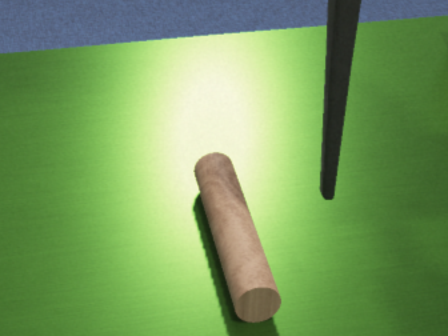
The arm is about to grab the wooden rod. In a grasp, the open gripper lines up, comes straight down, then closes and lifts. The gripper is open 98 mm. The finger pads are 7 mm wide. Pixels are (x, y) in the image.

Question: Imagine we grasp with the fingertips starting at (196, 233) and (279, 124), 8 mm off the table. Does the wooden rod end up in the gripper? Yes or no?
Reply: No
